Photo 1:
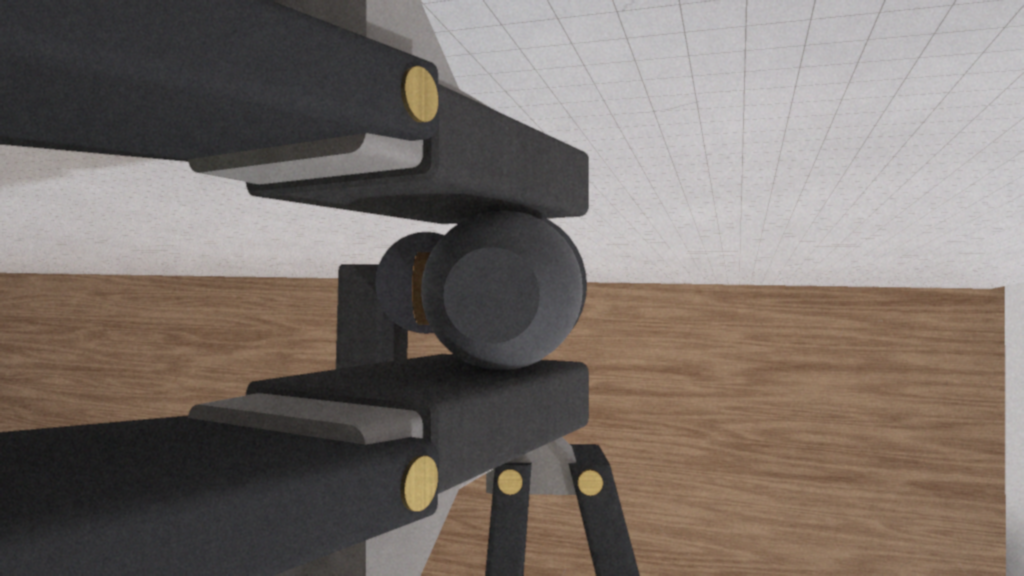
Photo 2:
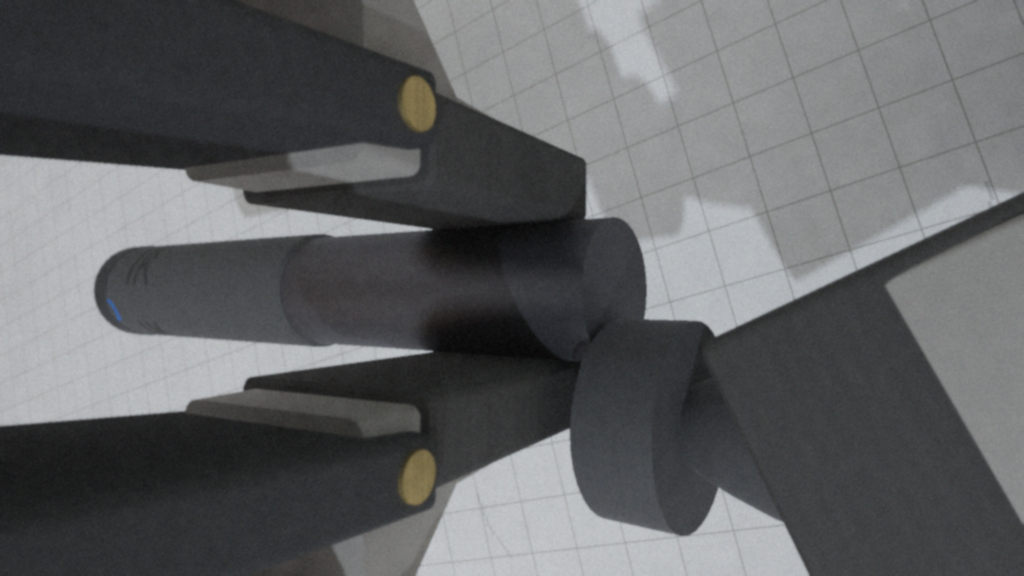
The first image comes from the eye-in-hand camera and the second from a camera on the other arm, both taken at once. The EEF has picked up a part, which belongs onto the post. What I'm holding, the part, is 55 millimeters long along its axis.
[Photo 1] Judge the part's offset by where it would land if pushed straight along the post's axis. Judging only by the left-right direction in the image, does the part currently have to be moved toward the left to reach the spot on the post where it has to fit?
Yes
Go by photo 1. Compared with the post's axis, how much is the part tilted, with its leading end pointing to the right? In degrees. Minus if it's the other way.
0
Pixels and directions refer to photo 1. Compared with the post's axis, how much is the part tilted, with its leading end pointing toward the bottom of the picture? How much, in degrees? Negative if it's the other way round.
-1
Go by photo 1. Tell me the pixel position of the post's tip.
(426, 282)
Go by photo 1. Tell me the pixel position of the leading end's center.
(514, 283)
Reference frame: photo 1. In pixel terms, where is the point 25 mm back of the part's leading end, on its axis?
(506, 287)
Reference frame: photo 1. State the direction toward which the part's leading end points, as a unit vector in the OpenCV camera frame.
[0.03, -0.03, 1.00]
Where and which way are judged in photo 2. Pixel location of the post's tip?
(617, 290)
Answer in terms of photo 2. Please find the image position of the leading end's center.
(618, 416)
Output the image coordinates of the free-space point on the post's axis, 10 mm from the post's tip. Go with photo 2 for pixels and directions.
(691, 290)
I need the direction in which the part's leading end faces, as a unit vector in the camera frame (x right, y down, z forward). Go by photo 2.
[-0.82, 0.00, 0.58]
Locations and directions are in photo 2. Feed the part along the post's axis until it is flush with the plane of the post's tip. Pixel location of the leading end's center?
(616, 416)
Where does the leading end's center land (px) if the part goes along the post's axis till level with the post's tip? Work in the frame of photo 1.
(514, 283)
